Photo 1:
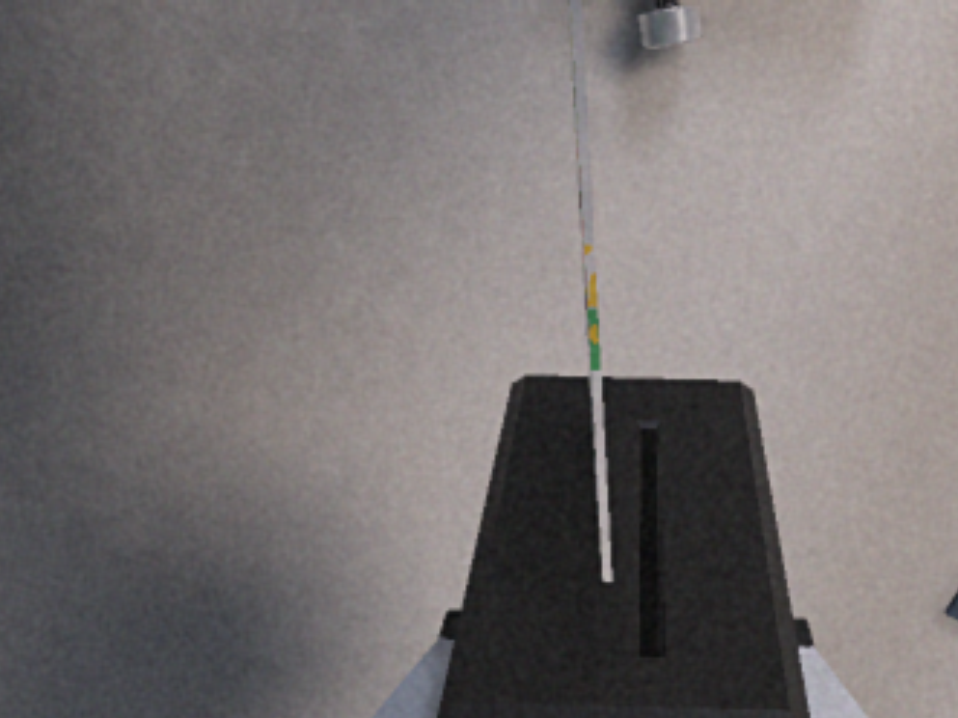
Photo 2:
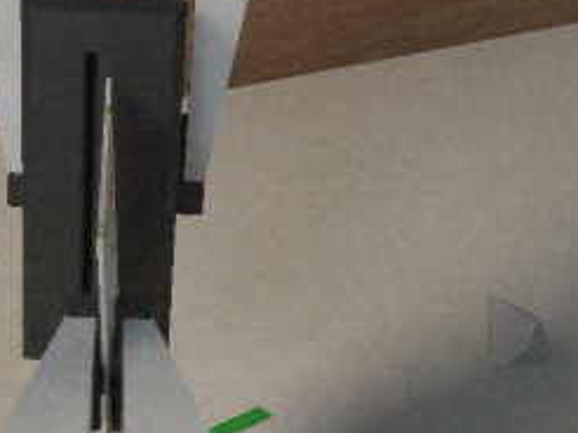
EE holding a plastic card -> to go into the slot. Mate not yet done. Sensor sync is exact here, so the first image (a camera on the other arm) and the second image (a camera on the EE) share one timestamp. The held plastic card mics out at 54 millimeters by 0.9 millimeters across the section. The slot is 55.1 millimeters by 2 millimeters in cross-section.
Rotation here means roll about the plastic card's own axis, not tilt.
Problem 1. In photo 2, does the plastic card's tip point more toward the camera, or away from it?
away
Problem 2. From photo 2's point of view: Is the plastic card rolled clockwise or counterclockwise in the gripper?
counterclockwise
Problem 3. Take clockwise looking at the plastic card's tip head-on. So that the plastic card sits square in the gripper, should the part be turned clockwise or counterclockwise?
counterclockwise
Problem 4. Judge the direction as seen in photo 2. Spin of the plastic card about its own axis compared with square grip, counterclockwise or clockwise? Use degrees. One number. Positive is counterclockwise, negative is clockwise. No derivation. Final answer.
3
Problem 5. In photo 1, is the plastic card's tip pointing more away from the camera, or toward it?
away
